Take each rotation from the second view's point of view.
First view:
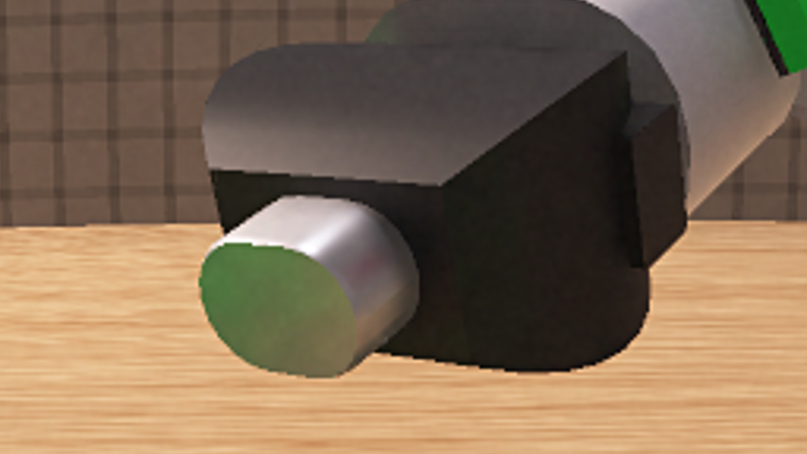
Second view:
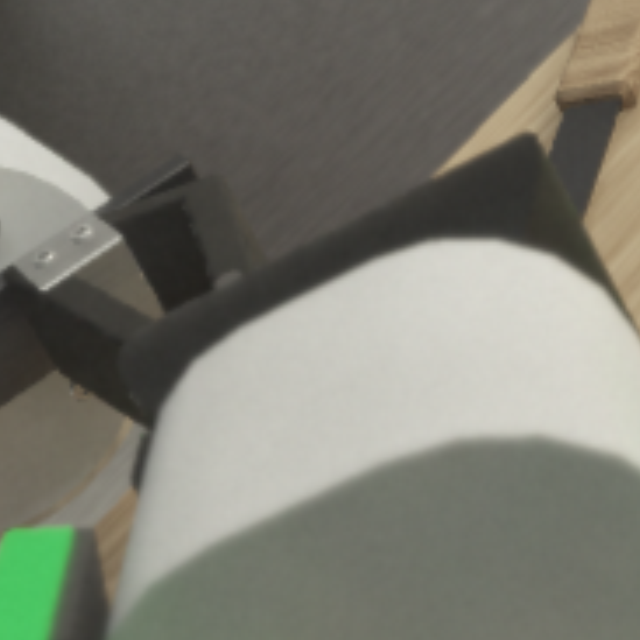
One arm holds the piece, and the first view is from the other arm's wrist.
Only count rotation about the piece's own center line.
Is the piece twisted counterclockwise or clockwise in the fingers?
counterclockwise
